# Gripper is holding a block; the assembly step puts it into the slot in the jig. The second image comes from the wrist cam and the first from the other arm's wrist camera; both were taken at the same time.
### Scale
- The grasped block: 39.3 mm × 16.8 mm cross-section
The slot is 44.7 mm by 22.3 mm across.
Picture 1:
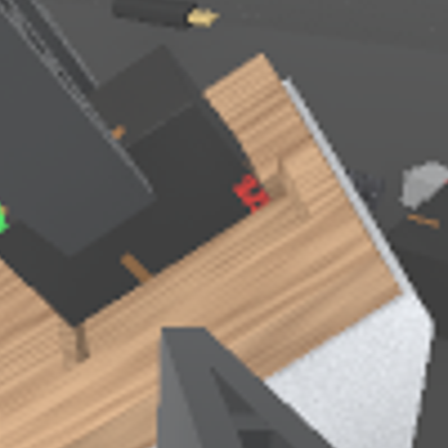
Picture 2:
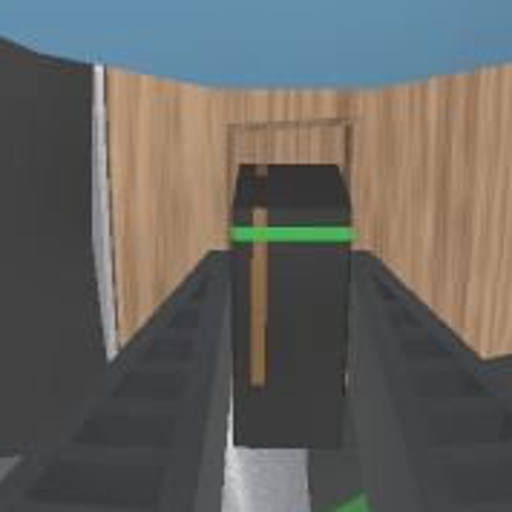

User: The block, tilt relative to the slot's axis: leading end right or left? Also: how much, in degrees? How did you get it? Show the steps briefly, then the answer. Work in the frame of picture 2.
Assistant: Leading end at [286, 272]
20 mm back along its center line: [289, 318]
If it were straight, that would be at [324, 319]
The difference has a component of 34.4 px left
At about 6.26 px/mm, that's 34.4 / 6.26 = 5.5 mm
Its tail end leans asin(5.5 / 20) = 16° that way, so its leading end points right
So: Right, 16 deg

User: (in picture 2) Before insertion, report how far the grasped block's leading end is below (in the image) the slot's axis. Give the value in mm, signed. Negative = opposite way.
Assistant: 1.0

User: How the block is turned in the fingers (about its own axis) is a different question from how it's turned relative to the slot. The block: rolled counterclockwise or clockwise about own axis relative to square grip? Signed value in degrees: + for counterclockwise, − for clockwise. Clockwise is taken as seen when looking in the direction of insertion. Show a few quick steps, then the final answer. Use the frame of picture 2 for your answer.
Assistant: Across its leading end, its midline runs from [238, 271] to [334, 272]
Square in the fingers, that would run from [238, 271] to [334, 271]
So it's rolled about 1° clockwise
So: -1
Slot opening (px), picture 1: [175, 260]
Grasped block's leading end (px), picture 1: [158, 235]
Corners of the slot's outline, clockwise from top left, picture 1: [63, 296], [271, 163], [298, 219], [73, 360]
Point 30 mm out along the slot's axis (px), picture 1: [79, 131]
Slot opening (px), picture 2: [297, 248]
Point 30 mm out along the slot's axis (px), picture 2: [356, 314]
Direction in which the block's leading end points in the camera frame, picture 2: [0.00, -0.16, 0.99]
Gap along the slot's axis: 8.2 mm
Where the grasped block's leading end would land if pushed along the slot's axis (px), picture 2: [273, 255]
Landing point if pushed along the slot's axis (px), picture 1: [184, 269]

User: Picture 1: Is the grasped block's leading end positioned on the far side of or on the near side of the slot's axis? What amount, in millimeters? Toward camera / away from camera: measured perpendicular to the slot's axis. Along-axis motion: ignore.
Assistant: Near side, 4.6 mm
